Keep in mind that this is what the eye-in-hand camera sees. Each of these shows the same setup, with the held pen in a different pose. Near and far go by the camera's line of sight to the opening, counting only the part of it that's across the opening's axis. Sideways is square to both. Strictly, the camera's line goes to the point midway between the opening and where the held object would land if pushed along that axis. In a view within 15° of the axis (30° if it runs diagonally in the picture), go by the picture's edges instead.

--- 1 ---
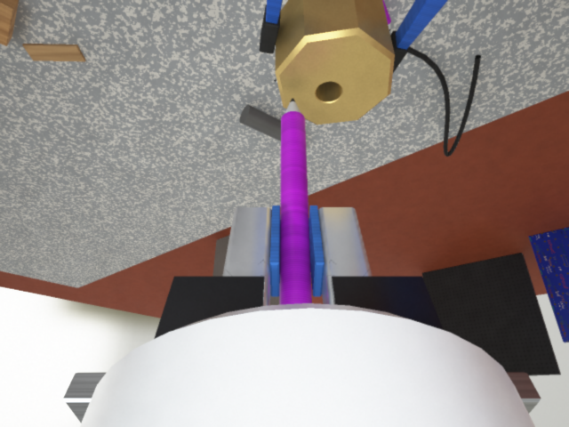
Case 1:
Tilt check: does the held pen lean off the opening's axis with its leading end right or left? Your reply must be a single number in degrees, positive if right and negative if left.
0.0
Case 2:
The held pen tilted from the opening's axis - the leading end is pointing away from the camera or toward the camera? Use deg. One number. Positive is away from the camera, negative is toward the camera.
0.0
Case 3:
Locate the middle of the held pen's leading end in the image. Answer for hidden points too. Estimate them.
(292, 98)
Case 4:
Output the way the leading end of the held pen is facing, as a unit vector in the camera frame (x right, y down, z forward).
[0.00, -0.87, 0.49]

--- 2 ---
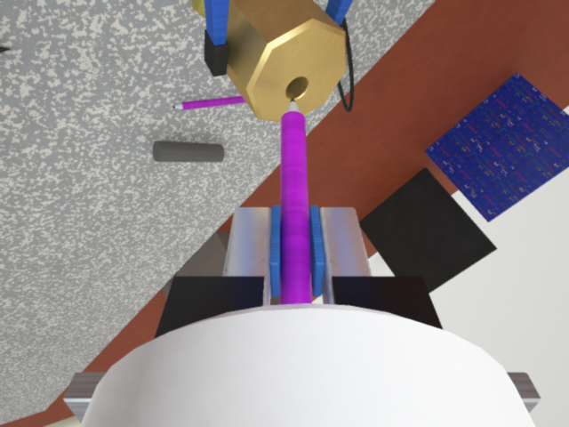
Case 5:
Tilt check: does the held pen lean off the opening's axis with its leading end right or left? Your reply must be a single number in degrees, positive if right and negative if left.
25.0
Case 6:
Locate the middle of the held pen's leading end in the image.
(292, 98)
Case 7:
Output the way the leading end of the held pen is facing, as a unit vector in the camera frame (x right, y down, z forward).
[0.00, -0.87, 0.49]

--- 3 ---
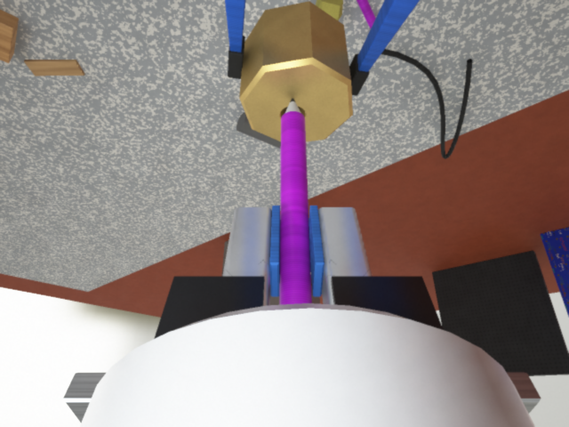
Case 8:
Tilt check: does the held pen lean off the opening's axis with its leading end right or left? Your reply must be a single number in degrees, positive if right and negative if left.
0.0
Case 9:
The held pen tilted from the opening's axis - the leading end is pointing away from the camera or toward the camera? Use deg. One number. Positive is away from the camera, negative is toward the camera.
0.0
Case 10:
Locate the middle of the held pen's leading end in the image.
(292, 98)
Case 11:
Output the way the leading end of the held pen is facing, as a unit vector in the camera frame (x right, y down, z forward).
[0.00, -0.87, 0.49]

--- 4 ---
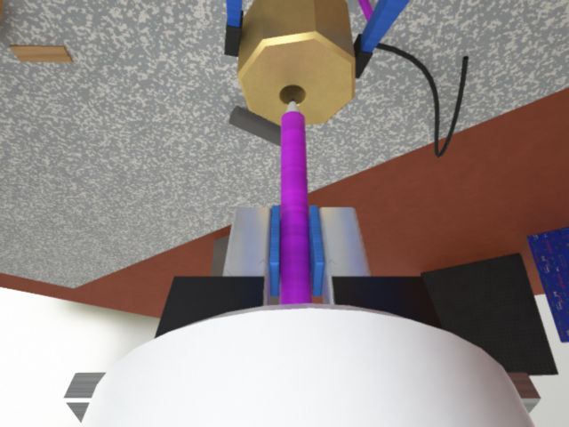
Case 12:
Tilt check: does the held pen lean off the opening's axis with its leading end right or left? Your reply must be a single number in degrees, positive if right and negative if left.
0.0
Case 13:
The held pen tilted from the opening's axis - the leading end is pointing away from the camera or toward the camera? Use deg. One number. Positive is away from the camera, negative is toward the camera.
0.0
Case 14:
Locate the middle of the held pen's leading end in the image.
(292, 98)
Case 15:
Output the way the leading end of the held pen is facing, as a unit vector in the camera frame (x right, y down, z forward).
[0.00, -0.87, 0.49]

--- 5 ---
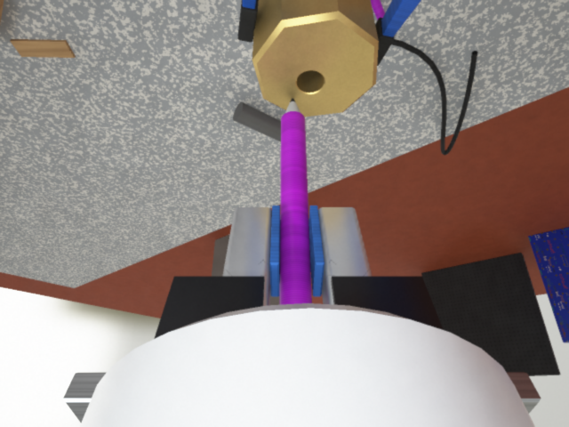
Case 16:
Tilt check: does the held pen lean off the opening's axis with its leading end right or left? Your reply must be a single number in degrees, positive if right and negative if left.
0.0
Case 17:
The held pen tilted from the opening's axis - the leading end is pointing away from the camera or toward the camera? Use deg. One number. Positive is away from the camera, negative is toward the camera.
0.0
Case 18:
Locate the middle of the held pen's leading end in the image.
(292, 98)
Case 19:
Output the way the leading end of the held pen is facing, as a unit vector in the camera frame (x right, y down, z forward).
[0.00, -0.87, 0.49]
